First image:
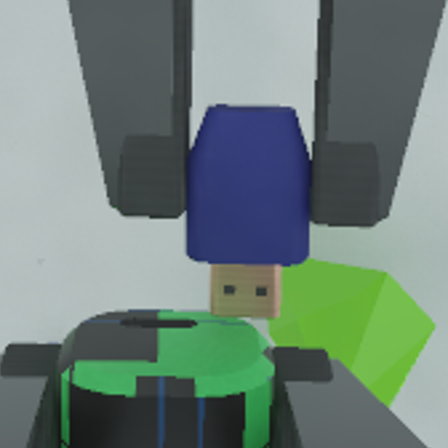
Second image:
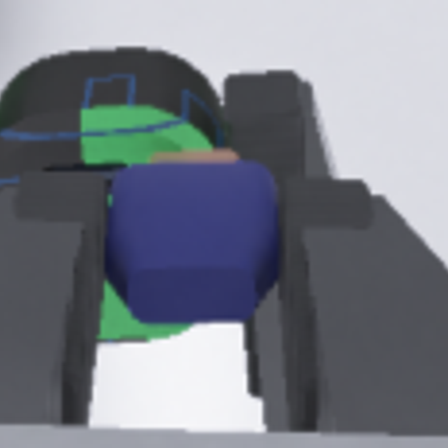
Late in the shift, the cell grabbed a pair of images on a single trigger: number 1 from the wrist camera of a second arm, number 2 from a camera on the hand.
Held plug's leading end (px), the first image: (244, 315)
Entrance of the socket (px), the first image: (159, 322)
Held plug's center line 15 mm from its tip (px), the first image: (248, 189)
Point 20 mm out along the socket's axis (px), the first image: (161, 153)
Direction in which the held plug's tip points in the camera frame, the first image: [-0.02, 0.98, 0.20]
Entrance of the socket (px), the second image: (86, 180)
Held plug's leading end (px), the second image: (194, 162)
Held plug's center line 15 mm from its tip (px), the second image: (192, 239)
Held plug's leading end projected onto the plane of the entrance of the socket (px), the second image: (194, 159)
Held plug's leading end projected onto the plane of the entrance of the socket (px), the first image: (244, 320)
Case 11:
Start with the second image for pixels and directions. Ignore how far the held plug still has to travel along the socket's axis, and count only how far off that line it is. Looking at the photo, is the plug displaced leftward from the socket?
No
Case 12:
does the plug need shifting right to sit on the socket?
no
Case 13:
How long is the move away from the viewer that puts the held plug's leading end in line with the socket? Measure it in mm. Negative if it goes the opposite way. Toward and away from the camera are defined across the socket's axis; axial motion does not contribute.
3
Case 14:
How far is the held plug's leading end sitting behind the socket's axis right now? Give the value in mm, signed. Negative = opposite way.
-3
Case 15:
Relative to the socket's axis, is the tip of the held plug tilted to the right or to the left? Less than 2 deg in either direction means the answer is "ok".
ok
